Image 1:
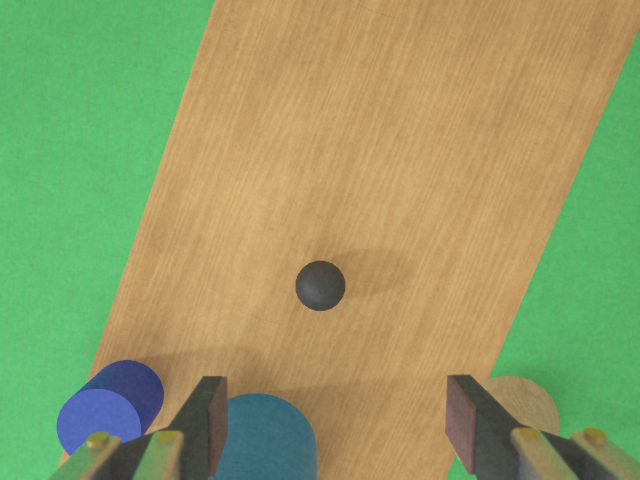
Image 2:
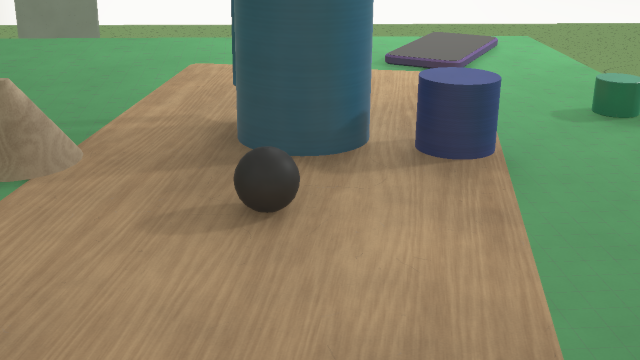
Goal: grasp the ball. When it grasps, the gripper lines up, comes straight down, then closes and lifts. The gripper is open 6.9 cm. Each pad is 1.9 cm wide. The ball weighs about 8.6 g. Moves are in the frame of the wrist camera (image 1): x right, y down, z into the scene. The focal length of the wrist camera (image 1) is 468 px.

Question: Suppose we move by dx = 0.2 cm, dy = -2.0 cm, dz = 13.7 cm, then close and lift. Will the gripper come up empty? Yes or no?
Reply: No

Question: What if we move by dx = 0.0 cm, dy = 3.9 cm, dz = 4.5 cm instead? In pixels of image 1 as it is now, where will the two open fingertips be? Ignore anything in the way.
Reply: (249, 462) and (416, 460)

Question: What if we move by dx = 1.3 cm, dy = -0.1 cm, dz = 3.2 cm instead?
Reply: (278, 373) and (457, 372)

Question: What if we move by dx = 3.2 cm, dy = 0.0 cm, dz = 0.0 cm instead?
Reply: (331, 405) and (547, 403)
